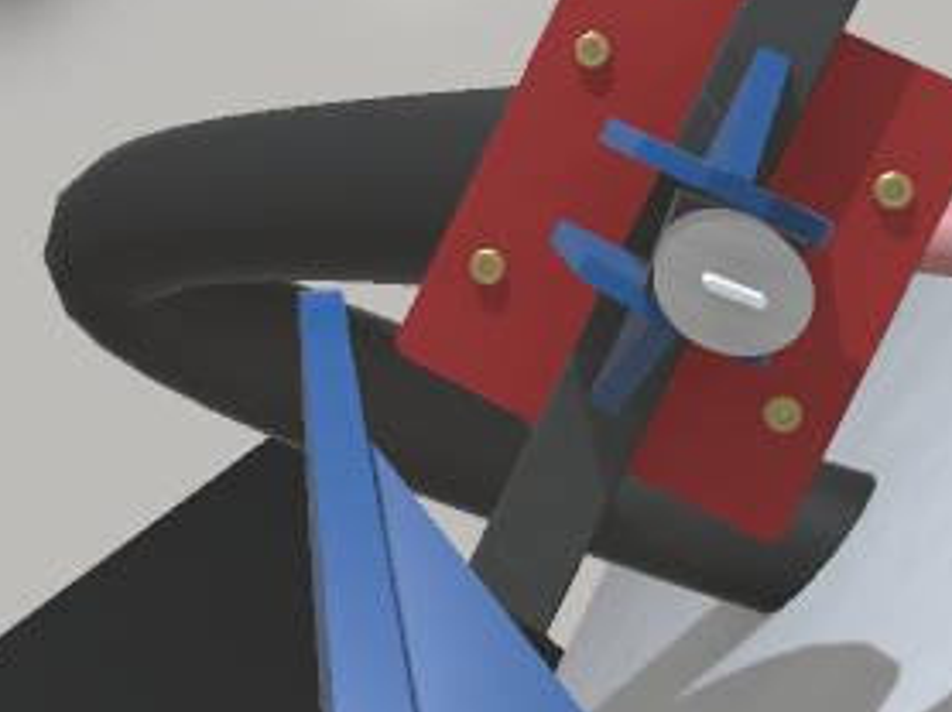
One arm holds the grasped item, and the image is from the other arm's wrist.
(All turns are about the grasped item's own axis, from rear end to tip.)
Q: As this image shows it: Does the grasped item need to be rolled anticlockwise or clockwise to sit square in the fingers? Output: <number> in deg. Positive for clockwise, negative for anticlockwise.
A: 5
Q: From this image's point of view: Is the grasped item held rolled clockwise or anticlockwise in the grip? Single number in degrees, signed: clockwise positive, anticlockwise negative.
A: -5
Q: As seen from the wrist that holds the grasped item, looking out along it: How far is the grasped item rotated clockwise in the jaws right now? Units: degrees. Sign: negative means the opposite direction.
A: 5
